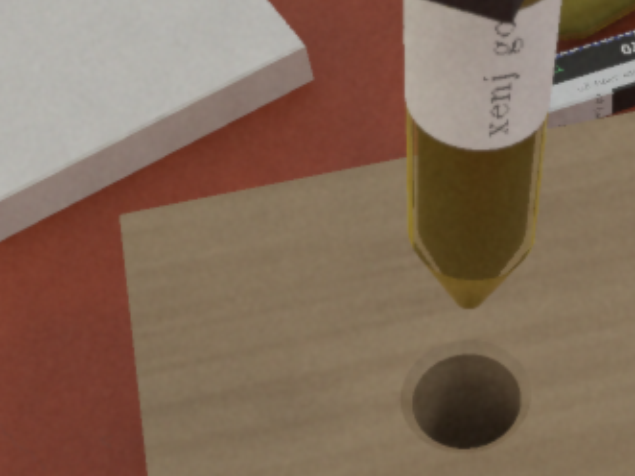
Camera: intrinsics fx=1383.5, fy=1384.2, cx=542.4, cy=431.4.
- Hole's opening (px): (465, 395)
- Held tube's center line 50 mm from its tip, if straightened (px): (437, 61)
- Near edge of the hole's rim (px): (472, 443)
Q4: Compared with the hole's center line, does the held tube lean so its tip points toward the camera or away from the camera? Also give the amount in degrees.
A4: Toward, 1°
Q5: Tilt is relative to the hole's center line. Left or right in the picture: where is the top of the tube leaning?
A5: Right
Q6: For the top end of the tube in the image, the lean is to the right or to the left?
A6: right
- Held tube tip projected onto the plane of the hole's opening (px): (481, 395)
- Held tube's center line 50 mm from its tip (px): (480, 49)
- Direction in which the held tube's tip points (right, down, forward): [-0.07, 0.51, 0.86]
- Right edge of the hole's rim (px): (520, 387)
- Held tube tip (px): (468, 297)
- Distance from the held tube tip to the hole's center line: 2.7 mm
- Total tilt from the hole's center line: 6°
